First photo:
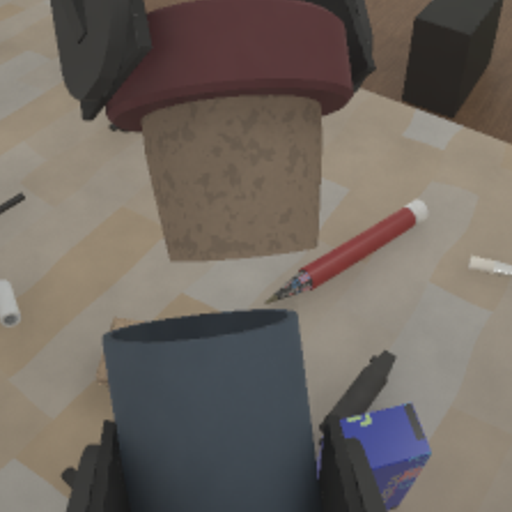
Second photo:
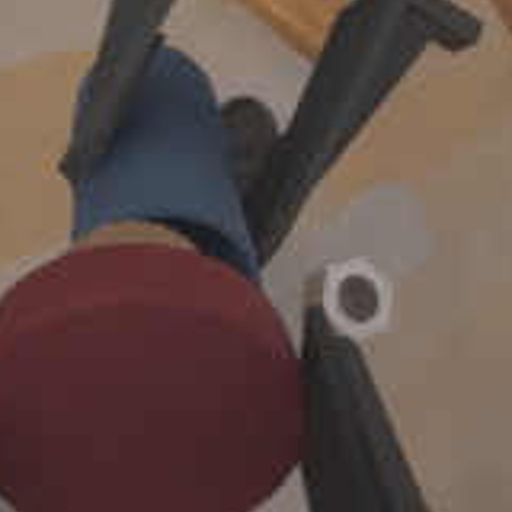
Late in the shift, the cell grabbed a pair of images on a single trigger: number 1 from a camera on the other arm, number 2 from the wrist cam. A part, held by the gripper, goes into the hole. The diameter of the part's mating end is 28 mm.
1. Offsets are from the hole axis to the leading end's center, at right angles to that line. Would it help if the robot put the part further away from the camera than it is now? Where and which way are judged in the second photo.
Yes
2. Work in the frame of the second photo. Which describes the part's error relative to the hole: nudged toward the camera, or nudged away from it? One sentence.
It's nudged toward the camera.
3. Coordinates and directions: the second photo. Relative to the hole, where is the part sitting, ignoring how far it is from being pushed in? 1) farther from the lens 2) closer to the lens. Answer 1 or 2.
2
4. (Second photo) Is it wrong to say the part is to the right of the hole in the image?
Yes
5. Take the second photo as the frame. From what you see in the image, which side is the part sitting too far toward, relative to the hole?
The left
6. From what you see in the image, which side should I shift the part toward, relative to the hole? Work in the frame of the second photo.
The right
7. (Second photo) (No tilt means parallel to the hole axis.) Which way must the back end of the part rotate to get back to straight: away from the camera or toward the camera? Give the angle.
Away from the camera, 3°
